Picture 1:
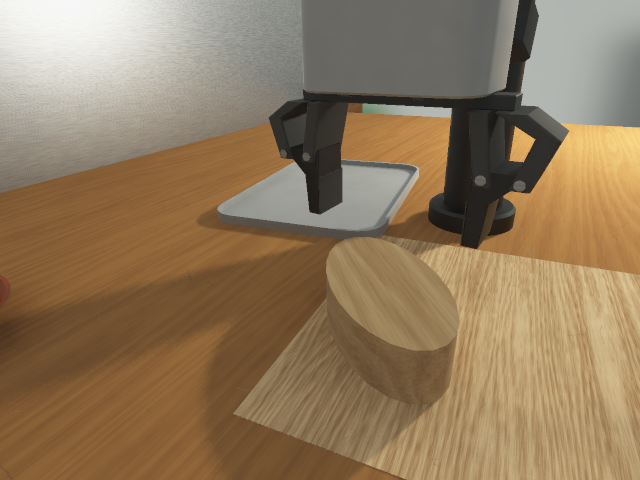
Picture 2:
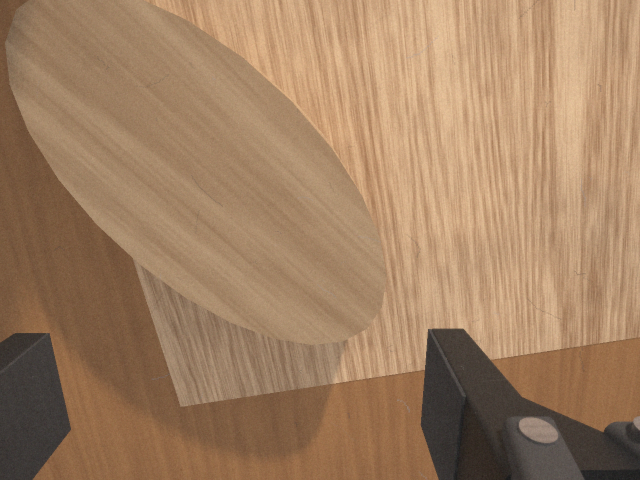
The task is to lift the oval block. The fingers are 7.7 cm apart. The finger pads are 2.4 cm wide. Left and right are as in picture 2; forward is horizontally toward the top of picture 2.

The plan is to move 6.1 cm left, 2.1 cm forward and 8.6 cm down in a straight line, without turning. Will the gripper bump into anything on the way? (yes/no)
yes
